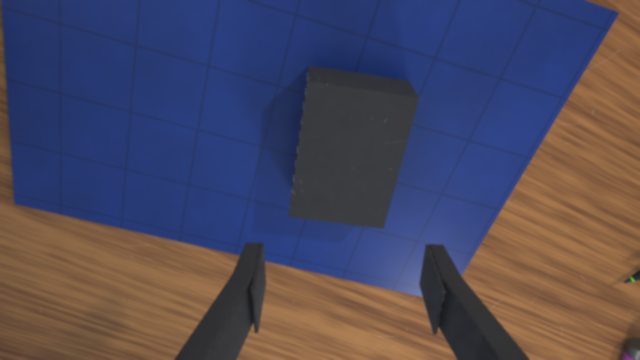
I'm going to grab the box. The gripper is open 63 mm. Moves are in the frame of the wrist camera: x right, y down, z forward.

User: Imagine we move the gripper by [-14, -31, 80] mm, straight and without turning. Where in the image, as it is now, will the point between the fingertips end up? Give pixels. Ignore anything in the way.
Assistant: [311, 184]

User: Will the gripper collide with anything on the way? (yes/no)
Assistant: yes
